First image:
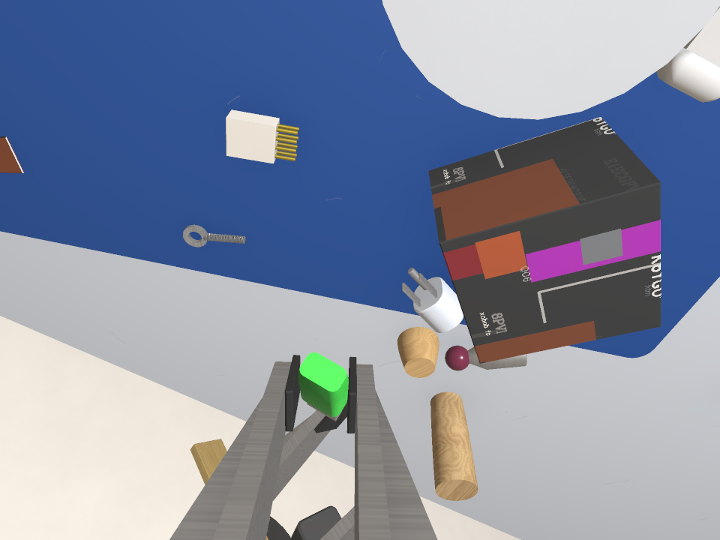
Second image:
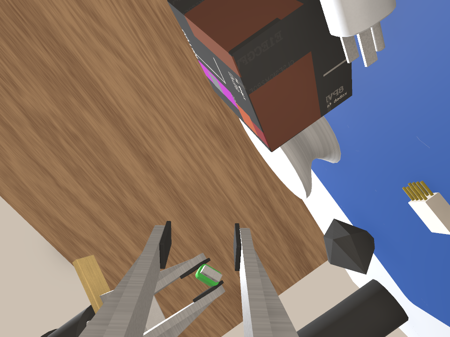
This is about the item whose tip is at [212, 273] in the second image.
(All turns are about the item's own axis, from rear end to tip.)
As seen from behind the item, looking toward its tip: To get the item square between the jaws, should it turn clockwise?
no

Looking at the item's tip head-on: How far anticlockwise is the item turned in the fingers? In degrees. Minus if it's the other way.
29

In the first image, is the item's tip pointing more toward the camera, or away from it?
away
